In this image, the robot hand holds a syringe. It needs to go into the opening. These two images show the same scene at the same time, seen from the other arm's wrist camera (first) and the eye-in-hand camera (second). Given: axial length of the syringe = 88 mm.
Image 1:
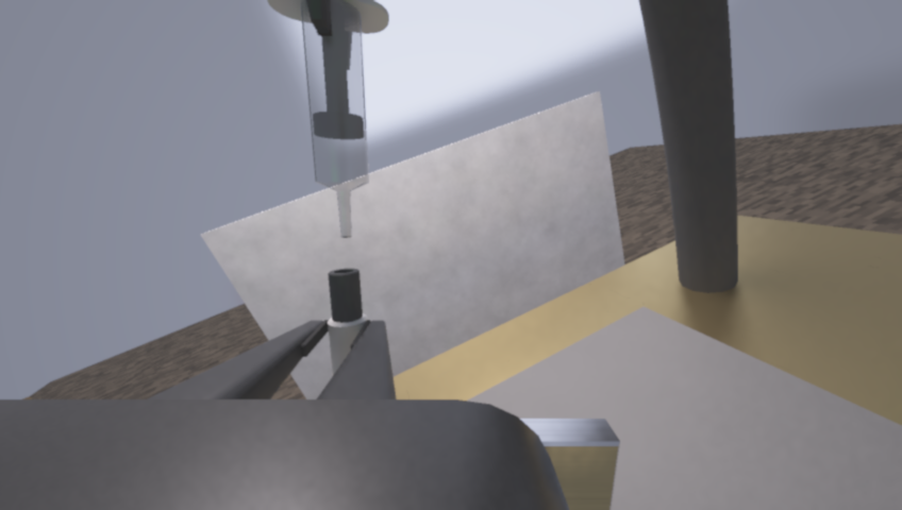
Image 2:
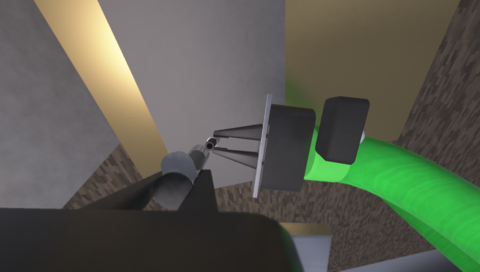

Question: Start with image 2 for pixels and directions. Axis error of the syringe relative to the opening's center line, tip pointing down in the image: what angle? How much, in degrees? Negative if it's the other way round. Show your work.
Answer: Tip at [203, 148]
50 mm back along its center line: [191, 165]
If it were straight, that would be at [188, 167]
The difference has a component of 1.5 px up in the image
At about 1.24 px/mm, that's 1.5 / 1.24 = 1.2 mm
Its back end leans asin(1.2 / 50) = 1° that way, so its tip points down in the image
=> +1
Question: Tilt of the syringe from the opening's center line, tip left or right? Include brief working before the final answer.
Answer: Tip at [203, 148]
50 mm back along its center line: [191, 165]
If it were straight, that would be at [188, 167]
The difference has a component of 3.2 px right
At about 1.31 px/mm, that's 3.2 / 1.31 = 2.4 mm
Its back end leans asin(2.4 / 50) = 3° that way, so its tip points left
=> Left
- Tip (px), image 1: [346, 237]
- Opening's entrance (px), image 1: [343, 271]
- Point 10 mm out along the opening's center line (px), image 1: [341, 243]
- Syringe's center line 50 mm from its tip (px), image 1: [336, 87]
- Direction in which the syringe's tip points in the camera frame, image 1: [-0.01, 0.98, 0.21]
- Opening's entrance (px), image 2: [209, 146]
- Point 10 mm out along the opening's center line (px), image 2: [207, 148]
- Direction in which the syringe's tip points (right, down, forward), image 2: [-0.03, -0.19, 0.98]
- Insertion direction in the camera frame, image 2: [0.02, -0.21, 0.98]
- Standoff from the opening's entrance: 11.9 mm
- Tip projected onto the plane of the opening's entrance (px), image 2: [206, 145]
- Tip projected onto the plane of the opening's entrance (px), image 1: [349, 268]
